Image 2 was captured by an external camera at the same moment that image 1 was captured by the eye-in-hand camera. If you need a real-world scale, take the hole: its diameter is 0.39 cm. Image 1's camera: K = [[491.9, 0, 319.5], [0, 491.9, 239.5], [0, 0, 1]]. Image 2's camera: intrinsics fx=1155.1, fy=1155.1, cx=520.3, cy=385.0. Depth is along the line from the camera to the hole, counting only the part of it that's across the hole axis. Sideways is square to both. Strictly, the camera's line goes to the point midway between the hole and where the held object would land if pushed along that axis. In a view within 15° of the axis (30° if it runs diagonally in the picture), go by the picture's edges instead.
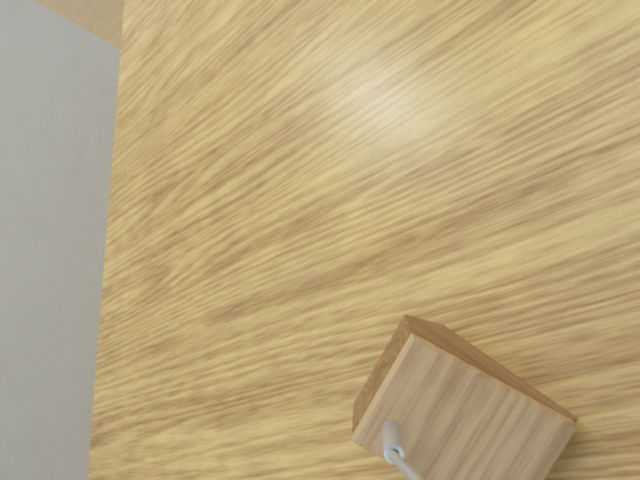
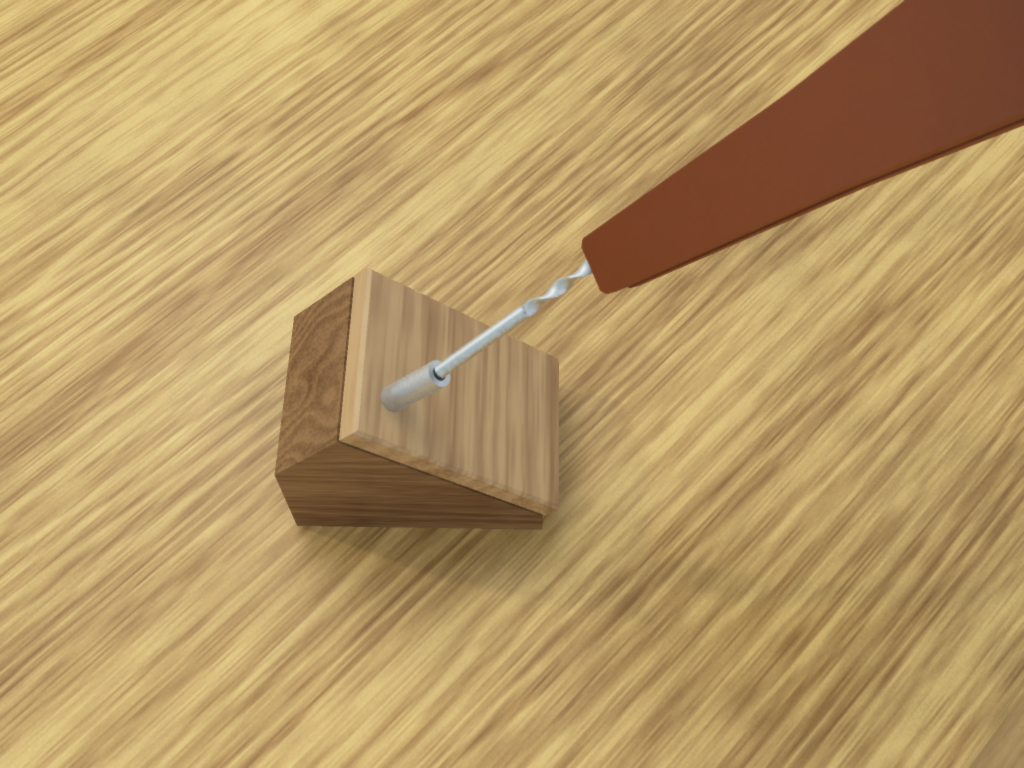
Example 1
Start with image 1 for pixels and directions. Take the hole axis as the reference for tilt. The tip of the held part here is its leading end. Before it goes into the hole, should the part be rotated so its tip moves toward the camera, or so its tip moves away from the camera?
It should be rotated so its tip moves toward the camera.
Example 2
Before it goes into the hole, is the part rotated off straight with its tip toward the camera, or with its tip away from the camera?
It's rotated with its tip away from the camera.
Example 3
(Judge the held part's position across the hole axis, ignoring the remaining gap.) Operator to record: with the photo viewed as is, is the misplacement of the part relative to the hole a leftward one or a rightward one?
Leftward
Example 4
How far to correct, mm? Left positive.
-0.7 mm
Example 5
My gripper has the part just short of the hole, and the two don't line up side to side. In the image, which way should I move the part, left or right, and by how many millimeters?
Right, 0.7 mm
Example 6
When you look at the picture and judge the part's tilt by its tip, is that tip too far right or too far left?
The tip is too far left.
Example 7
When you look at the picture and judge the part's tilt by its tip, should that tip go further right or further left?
The tip should go further right.
